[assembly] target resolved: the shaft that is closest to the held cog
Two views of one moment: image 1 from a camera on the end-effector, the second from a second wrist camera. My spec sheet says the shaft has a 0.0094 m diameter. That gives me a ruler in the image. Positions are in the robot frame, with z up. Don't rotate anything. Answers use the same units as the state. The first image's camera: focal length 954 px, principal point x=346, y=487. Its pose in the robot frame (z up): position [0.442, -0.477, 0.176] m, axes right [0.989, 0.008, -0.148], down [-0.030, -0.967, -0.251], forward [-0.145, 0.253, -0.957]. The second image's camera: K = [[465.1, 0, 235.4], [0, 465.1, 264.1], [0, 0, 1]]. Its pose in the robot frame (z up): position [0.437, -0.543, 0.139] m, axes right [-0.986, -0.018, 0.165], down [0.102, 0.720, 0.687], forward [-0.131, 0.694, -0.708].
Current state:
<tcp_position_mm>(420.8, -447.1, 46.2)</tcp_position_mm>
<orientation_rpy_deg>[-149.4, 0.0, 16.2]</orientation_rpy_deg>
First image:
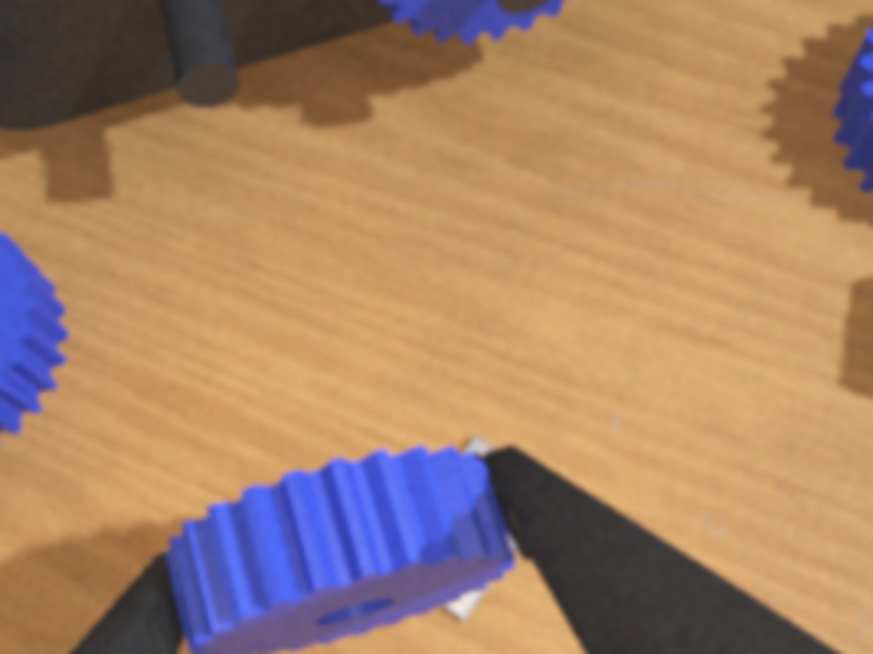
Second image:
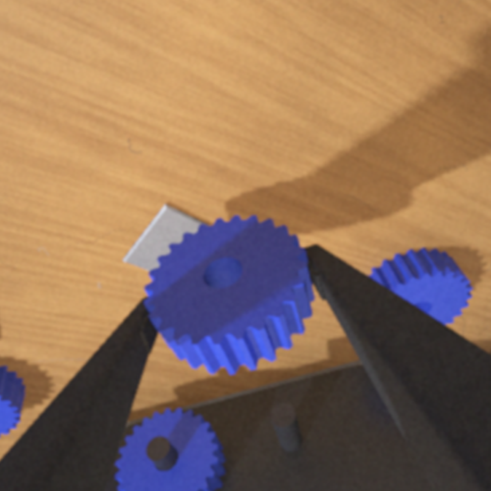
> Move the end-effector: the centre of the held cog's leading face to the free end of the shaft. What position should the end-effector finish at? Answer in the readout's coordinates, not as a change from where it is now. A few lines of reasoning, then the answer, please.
Now at (420.8, -447.1, 46.2)
Move by (-19.0, 66.2, -0.5)
x: 420.8 - 19.0 = 401.8
y: -447.1 + 66.2 = -380.9
z: 46.2 - 0.5 = 45.7
Answer: (401.8, -380.9, 45.7)
